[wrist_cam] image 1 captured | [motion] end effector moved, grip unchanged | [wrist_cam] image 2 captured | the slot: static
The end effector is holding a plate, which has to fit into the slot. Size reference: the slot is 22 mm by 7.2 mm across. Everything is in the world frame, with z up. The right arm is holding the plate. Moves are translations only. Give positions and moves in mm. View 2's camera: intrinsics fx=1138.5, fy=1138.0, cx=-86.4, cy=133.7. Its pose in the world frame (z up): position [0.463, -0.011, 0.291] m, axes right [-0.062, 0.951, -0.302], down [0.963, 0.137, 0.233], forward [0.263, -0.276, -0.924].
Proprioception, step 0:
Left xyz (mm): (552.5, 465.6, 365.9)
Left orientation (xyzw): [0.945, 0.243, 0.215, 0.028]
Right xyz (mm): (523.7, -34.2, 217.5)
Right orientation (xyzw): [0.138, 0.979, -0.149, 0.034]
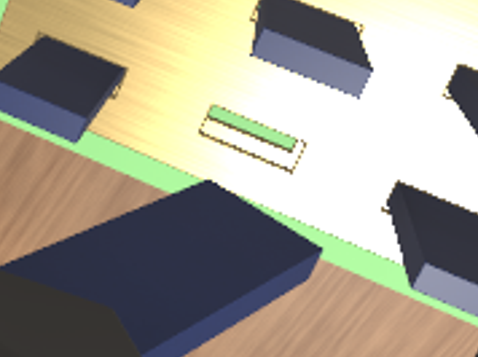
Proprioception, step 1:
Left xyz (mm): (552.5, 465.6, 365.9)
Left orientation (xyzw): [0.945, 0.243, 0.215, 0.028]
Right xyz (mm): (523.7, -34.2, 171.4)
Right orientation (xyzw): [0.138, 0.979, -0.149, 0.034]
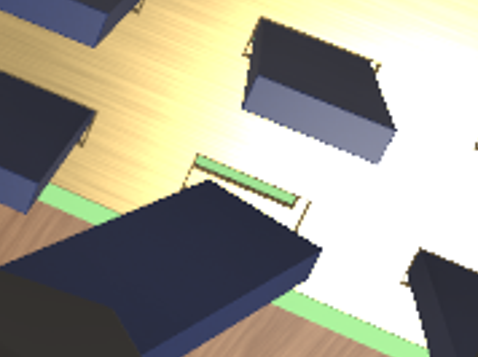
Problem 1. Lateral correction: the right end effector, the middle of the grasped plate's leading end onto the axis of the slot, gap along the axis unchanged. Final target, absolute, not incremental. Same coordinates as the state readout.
(531.9, -36.4, 171.4)
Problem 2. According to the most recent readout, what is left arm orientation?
[0.945, 0.243, 0.215, 0.028]
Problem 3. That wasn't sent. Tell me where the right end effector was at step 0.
(523.7, -34.2, 217.5)
